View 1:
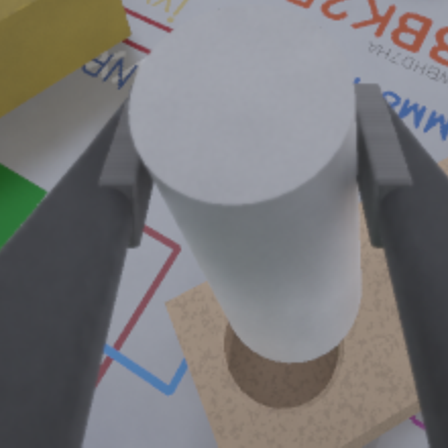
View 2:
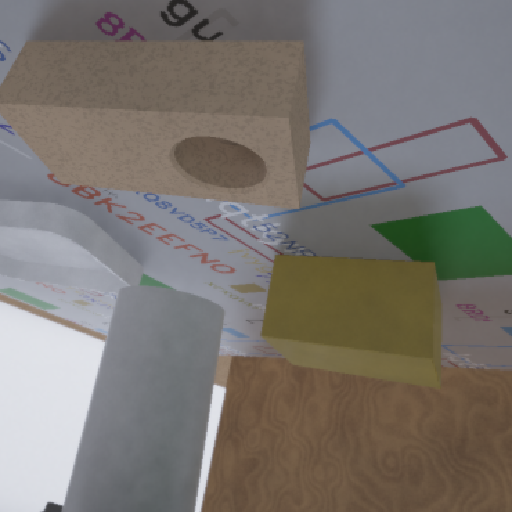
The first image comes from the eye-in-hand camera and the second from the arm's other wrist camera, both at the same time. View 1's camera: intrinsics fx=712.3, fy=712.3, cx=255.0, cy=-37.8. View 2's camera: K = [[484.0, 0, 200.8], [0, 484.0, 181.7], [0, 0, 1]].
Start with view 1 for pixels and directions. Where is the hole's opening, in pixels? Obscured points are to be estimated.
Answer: (281, 340)
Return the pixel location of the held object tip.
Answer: (290, 284)
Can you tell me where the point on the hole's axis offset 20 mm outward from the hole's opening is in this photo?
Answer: (279, 318)
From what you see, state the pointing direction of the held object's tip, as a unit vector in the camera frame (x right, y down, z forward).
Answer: [0.12, 0.66, 0.75]
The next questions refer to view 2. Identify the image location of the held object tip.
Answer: (171, 303)
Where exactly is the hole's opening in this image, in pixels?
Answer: (219, 167)
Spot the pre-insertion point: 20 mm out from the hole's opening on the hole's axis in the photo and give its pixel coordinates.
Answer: (204, 223)
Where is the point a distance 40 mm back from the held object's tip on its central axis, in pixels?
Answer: (137, 473)
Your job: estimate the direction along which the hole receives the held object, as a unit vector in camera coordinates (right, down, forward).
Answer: [0.24, -0.85, 0.47]
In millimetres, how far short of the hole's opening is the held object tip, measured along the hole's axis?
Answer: 46 mm
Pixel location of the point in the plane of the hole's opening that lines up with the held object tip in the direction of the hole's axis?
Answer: (210, 164)
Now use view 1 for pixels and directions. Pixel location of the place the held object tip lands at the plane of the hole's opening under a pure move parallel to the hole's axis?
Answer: (293, 341)
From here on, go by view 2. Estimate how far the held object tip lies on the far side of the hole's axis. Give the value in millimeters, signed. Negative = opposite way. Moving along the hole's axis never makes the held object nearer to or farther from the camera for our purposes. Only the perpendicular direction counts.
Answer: 0
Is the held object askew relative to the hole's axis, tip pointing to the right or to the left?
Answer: left
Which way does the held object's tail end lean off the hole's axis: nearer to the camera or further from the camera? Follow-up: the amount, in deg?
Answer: 0 deg
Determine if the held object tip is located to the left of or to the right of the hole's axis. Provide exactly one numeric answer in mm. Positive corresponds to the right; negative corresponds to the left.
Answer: -3
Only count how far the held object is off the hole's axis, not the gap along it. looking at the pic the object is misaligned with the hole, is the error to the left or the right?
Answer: to the left
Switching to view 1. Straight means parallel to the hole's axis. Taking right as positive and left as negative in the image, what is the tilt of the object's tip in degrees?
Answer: 4°
